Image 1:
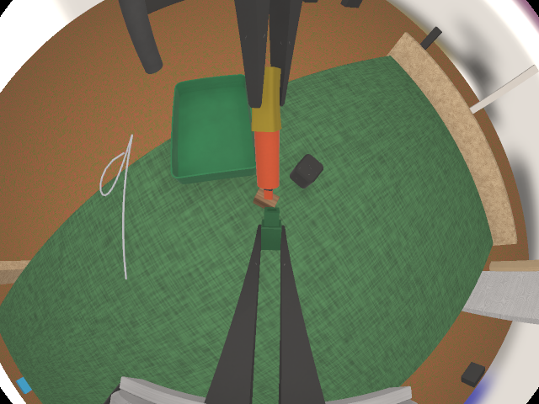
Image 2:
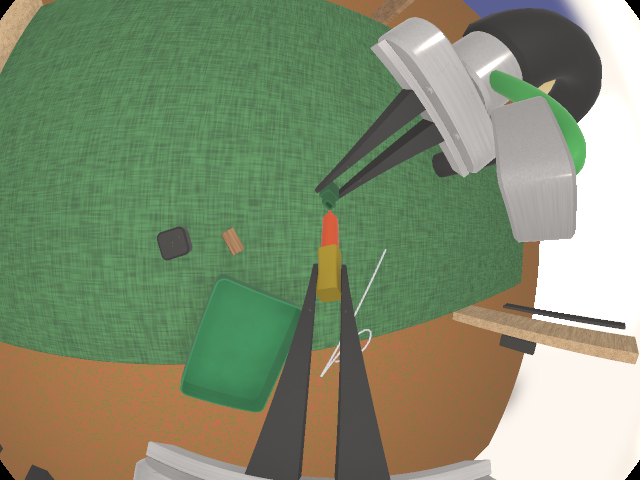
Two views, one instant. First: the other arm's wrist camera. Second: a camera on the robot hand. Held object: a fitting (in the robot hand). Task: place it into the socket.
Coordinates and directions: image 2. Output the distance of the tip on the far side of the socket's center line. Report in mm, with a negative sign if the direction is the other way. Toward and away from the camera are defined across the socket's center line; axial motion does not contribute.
1
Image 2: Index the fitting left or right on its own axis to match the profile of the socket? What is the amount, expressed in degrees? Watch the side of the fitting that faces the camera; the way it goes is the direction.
Hard to tell from this view: somewhere between 36° left and 2° left. A closer look or another angle would help.
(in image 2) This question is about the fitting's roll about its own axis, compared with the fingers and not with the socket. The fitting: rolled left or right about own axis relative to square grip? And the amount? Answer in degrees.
Can't tell exactly from this view: probably between 33° left and 1° right. A closer look or another angle would help.
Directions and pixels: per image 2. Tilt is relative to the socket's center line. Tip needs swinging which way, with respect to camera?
Away from the camera.
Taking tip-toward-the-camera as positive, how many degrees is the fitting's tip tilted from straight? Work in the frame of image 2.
2 degrees
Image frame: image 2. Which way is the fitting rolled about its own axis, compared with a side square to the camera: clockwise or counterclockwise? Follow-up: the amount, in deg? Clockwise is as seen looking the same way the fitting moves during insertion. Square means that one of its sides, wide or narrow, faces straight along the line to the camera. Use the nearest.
Unclear from this view: probably between 1° counterclockwise and 42° counterclockwise. I'd look again from closer, or from another side.
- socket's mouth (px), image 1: [271, 209]
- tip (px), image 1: [268, 198]
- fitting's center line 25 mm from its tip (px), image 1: [267, 146]
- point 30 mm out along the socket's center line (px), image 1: [273, 149]
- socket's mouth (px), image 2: [328, 204]
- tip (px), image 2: [330, 212]
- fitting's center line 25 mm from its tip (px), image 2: [330, 242]
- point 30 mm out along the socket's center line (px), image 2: [326, 237]
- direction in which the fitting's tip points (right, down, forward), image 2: [0.04, -0.70, 0.71]
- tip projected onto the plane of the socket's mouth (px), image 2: [330, 206]
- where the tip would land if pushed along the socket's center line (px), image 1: [268, 209]
